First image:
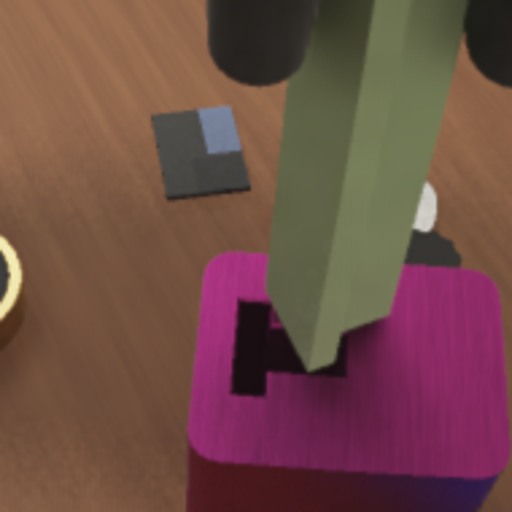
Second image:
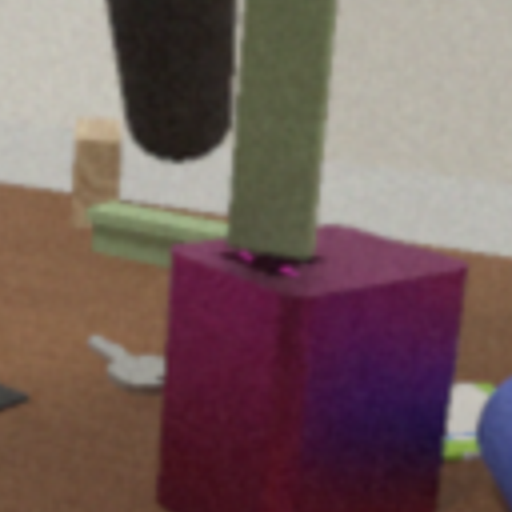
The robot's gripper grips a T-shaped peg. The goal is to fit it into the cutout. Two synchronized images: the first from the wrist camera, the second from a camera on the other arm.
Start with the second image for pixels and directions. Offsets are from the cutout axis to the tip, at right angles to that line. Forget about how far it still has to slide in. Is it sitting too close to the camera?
No
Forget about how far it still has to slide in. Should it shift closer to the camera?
Yes
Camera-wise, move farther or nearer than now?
Nearer
